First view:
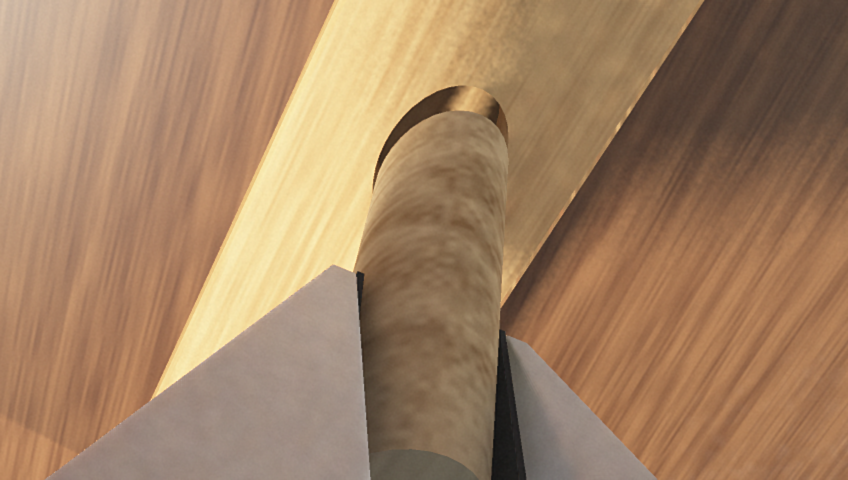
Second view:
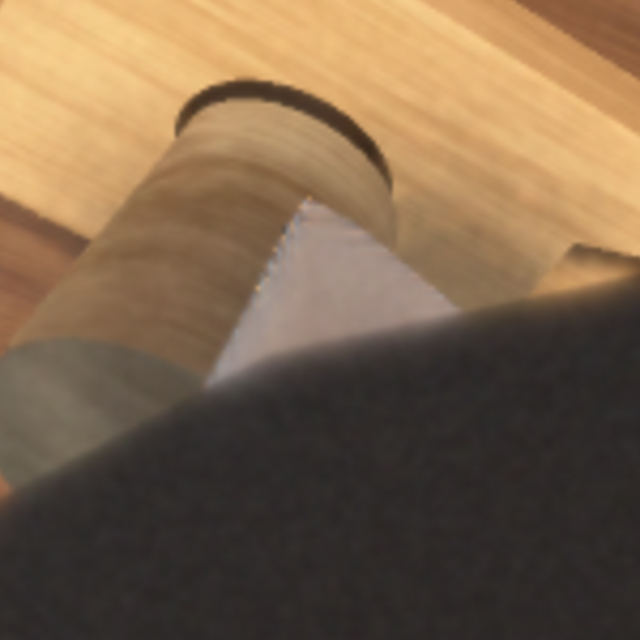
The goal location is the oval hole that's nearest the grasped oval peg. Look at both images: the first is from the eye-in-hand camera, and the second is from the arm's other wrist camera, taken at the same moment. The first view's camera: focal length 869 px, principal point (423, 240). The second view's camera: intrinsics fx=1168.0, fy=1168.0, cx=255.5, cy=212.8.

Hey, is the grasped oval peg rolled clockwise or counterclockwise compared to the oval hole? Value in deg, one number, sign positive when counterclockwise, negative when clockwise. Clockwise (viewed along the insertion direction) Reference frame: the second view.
+1

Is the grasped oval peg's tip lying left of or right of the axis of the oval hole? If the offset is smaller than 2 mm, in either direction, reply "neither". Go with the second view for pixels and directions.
neither

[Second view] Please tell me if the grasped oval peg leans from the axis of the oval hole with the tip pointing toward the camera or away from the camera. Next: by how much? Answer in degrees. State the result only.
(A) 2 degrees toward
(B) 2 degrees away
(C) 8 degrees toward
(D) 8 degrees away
D

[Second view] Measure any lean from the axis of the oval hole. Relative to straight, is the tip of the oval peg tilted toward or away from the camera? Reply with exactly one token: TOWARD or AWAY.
AWAY

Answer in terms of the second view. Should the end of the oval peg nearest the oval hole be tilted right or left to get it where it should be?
left

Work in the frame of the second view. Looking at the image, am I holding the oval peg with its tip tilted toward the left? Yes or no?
No
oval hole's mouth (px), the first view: (439, 167)
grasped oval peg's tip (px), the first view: (439, 184)
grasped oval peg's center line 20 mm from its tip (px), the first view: (422, 292)
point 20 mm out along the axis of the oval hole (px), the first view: (442, 239)
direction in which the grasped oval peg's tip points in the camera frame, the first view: [0.11, -0.64, 0.76]
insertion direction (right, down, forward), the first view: [0.00, -0.48, 0.88]
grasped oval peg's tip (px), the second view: (288, 190)
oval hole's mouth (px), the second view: (285, 165)
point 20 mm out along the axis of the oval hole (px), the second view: (290, 268)
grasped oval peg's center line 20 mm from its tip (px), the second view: (249, 276)
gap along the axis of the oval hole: 5.8 mm
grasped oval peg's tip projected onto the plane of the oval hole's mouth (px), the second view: (287, 164)
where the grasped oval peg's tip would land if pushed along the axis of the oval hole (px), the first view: (438, 165)

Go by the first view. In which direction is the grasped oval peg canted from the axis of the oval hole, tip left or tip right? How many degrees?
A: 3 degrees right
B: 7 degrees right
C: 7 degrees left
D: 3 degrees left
B
